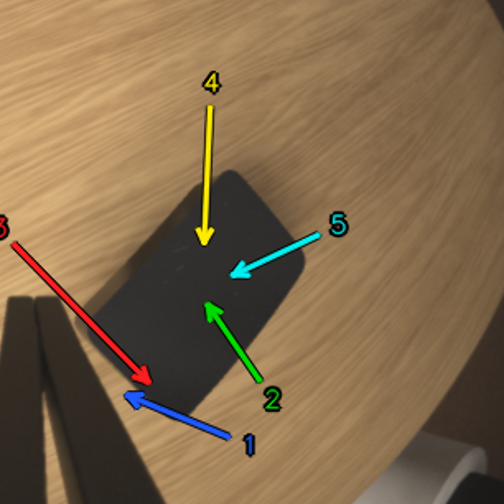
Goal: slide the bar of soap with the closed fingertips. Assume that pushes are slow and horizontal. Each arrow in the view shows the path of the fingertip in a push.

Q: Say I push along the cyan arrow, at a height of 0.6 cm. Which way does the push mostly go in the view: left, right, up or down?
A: left

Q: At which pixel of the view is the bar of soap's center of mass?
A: (196, 293)

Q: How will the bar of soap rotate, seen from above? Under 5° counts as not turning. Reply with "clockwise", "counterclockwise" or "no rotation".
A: no rotation
